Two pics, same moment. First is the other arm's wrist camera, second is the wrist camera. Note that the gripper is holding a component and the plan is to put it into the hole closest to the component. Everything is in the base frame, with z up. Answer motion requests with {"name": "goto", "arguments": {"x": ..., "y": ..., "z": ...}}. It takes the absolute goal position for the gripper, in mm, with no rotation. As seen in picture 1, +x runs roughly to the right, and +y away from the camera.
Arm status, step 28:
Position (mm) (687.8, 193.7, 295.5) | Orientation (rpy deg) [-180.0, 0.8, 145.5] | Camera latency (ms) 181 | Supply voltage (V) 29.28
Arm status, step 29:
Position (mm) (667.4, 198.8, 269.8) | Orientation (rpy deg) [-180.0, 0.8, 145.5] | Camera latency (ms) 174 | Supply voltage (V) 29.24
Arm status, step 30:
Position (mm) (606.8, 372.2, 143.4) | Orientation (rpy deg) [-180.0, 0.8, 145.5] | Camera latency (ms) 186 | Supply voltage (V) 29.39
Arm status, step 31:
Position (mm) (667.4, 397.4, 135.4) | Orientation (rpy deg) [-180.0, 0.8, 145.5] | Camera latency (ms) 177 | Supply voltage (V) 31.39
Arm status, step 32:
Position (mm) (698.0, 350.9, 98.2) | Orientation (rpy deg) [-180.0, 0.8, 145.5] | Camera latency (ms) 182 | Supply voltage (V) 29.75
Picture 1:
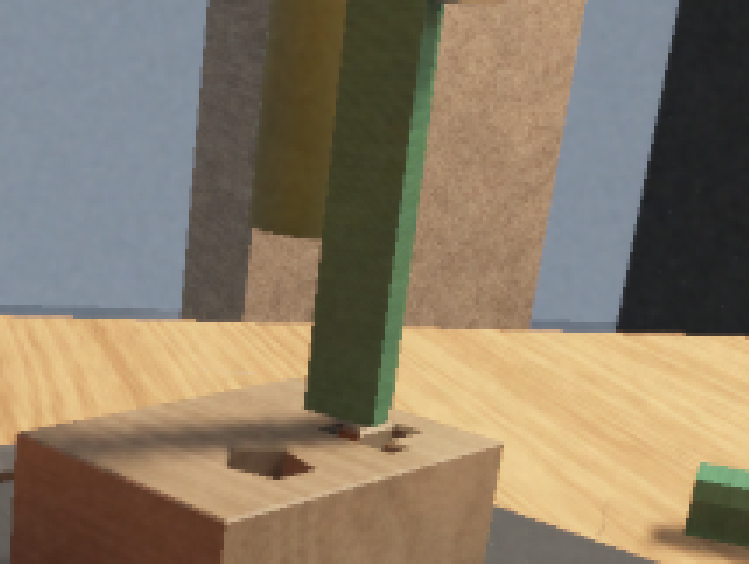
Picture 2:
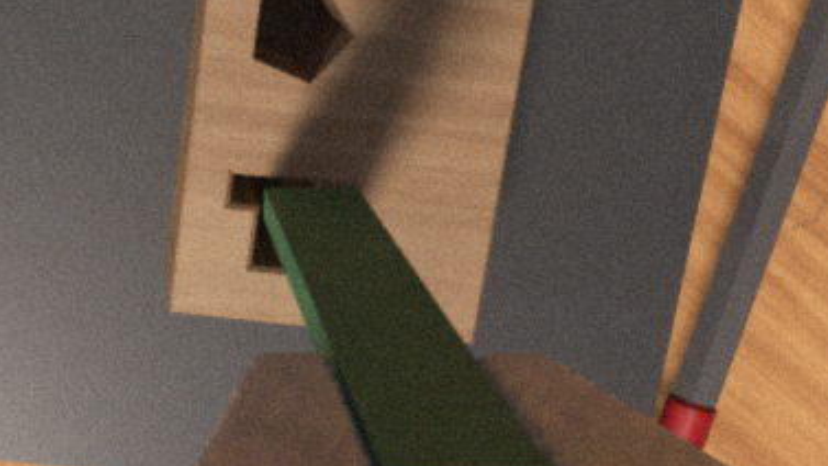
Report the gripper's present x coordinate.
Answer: 698.0
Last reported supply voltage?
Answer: 29.75 V
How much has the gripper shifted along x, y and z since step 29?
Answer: (30.6, 152.1, -171.6)
